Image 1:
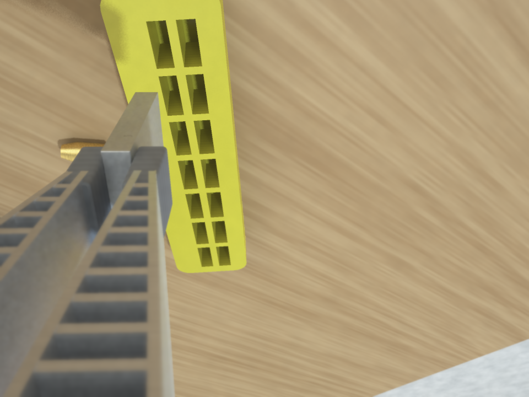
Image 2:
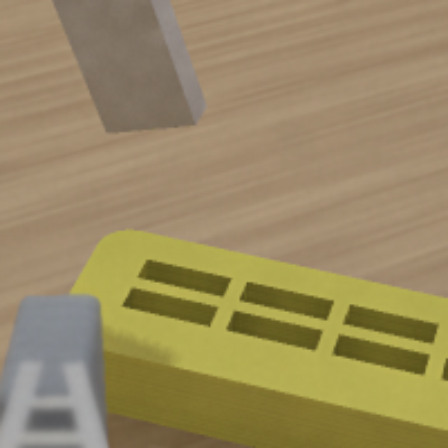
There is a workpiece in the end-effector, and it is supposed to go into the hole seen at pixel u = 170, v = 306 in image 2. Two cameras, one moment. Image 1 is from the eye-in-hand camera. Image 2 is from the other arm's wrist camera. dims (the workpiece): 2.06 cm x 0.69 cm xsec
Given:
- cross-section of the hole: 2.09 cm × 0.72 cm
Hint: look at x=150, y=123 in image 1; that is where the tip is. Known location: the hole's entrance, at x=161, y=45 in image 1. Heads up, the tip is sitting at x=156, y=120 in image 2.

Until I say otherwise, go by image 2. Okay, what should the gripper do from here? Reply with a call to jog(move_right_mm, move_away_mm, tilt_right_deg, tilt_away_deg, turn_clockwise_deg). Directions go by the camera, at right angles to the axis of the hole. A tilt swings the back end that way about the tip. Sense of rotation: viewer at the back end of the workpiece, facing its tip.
jog(3.6, -1.9, 20, -5, -2)

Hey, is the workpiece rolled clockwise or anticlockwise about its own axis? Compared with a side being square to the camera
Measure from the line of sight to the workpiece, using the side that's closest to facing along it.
clockwise
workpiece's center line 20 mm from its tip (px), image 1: x=138, y=150
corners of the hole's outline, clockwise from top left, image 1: x=145, y=21, x=165, y=20, x=174, y=67, x=156, y=68
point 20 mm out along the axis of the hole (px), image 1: x=157, y=78
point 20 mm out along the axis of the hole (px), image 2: x=171, y=236
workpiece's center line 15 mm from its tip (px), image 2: x=131, y=55
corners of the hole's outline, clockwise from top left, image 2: x=131, y=287, x=218, y=306, x=209, y=326, x=121, y=306
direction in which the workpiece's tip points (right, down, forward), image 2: [0.29, 0.71, 0.64]
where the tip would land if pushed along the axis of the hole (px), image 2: x=154, y=301
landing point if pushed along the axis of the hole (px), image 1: x=161, y=36

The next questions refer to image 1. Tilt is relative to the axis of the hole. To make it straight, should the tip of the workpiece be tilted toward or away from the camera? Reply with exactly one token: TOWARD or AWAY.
TOWARD

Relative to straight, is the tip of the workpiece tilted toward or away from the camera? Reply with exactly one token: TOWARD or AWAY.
AWAY
